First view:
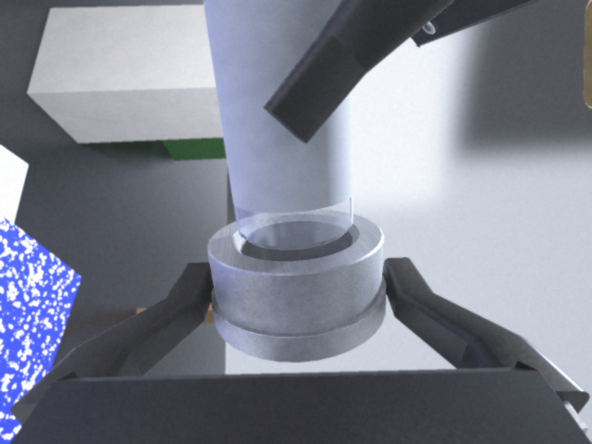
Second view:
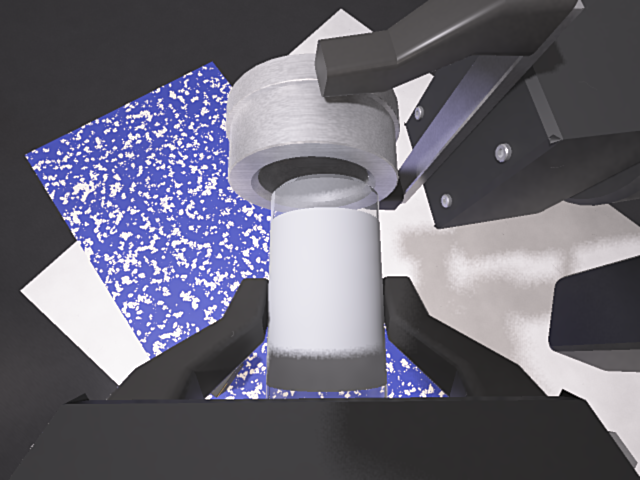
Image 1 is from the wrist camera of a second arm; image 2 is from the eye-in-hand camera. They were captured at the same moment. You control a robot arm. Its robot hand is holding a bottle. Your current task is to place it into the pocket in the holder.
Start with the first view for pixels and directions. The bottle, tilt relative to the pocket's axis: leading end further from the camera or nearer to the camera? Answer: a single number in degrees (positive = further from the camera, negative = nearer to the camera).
0

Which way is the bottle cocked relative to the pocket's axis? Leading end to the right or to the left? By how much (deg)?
right, 1°

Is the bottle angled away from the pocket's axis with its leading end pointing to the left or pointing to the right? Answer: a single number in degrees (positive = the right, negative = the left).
1

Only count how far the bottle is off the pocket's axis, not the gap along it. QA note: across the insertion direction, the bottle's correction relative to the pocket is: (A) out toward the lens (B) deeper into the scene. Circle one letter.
B
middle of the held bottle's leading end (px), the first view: [295, 229]
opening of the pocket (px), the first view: [295, 233]
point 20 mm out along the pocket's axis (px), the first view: [290, 166]
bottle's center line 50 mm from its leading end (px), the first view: [279, 28]
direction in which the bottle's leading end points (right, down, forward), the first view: [0.07, 0.93, 0.35]
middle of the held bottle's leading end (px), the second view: [324, 194]
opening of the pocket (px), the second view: [313, 187]
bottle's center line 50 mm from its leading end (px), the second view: [326, 364]
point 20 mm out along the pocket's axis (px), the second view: [313, 249]
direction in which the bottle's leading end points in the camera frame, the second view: [-0.01, -0.97, 0.23]
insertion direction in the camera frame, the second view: [-0.01, -0.97, 0.24]
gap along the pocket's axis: 2 mm
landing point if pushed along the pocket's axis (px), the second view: [324, 187]
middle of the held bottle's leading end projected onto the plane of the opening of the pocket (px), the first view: [296, 237]
